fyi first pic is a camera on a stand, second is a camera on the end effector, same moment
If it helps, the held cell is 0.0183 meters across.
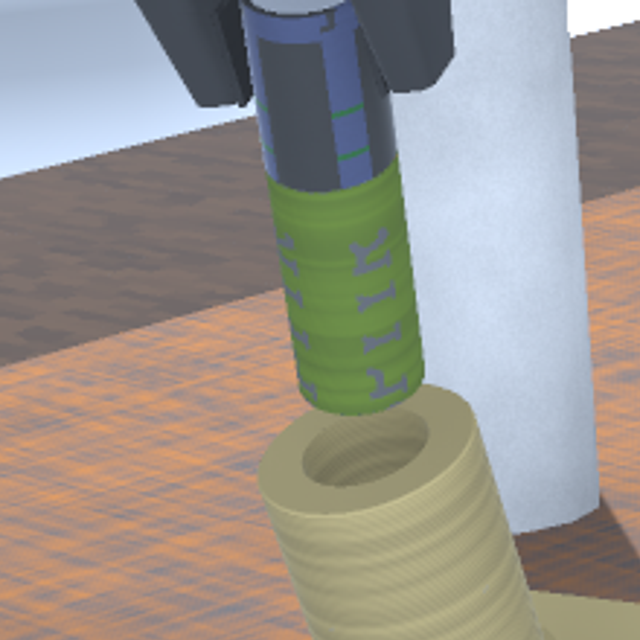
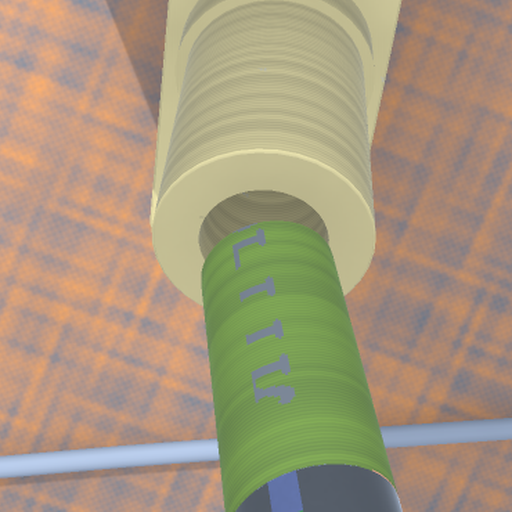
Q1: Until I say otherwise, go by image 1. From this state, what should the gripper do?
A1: Swing the held cell's rear end 8° to the left and 6° further from the camera, pivoting on its leading end. Shift the held cell 0.26 cm to the left and 0.22 cm nearer to the camera. Then slide it straight in.
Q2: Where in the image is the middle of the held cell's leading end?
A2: [362, 379]
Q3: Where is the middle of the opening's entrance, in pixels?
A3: [365, 447]
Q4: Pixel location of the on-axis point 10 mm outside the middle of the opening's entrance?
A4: [346, 390]
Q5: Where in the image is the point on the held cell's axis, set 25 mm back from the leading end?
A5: [341, 233]
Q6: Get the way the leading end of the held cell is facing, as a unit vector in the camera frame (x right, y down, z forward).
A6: [0.16, 0.72, 0.67]
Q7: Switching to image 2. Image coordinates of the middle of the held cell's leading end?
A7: [267, 271]
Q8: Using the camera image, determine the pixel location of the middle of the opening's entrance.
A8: [263, 241]
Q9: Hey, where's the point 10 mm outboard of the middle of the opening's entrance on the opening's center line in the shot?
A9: [260, 290]
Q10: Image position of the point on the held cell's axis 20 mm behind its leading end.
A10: [289, 387]
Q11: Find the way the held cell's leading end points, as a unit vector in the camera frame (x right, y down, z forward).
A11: [-0.18, -0.48, 0.86]
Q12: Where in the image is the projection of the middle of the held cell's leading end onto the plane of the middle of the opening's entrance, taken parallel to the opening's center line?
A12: [270, 224]
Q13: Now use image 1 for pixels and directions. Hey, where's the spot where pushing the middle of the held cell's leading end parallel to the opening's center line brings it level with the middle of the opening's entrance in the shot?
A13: [379, 433]
